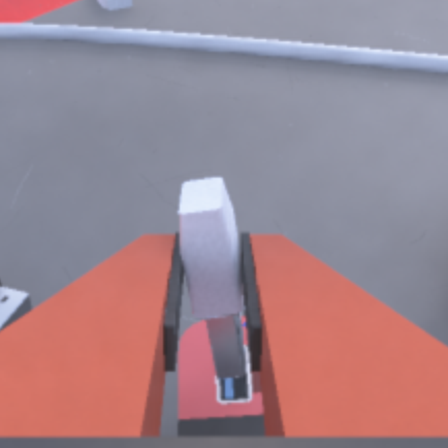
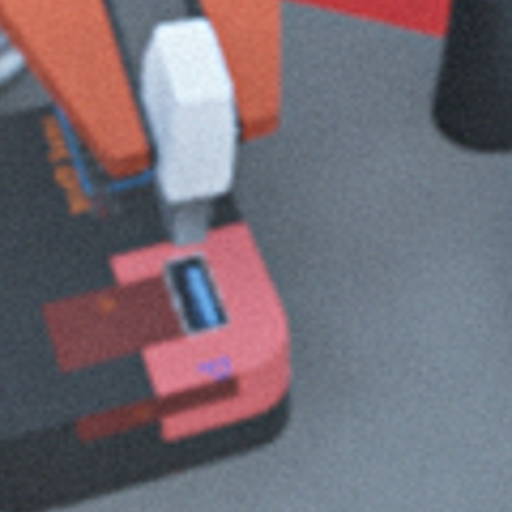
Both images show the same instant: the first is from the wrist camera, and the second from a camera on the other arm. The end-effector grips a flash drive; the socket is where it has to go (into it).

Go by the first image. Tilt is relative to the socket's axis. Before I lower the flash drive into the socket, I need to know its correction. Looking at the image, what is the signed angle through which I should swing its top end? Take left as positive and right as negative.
-5.9°
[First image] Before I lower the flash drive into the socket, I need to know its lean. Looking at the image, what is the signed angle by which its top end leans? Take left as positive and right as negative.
5.9°
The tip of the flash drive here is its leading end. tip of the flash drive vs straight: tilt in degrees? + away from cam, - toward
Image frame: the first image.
-9.1°
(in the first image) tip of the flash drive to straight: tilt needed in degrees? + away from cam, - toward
+9.1°
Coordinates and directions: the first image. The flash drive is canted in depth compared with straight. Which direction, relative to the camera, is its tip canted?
Toward the camera
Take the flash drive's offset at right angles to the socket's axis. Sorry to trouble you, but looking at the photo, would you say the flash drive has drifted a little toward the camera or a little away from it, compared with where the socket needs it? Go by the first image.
toward
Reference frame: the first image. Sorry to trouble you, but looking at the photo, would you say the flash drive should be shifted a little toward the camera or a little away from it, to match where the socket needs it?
away
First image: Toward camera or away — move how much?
6.0 mm away from the camera.
